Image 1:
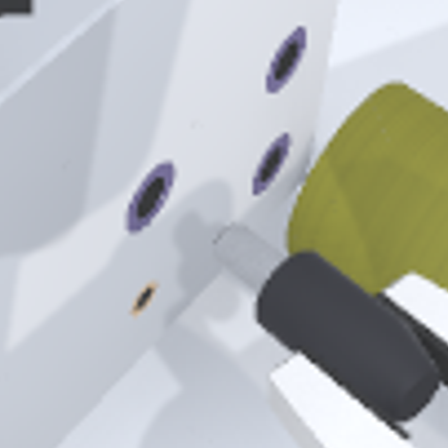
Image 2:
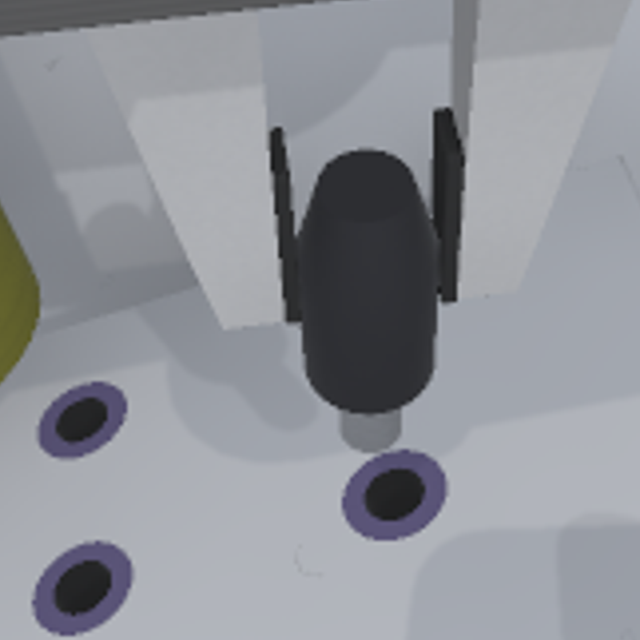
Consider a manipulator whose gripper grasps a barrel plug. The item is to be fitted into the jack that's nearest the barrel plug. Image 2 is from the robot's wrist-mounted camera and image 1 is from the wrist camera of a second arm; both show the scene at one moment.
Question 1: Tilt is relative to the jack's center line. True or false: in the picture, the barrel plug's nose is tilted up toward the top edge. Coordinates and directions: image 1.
True

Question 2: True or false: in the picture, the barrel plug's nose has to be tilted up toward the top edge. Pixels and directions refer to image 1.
False

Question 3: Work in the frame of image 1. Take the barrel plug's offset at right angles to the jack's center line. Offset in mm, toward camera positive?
2.0 mm

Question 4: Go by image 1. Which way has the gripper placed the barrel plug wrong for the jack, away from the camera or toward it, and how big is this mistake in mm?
Toward the camera, 2.0 mm.

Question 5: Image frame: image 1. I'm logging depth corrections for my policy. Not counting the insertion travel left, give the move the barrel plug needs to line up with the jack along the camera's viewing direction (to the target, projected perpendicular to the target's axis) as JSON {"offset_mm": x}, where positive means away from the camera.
{"offset_mm": 2.0}

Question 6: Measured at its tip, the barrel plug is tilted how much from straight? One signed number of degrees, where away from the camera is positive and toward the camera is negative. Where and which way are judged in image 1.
+14.4°
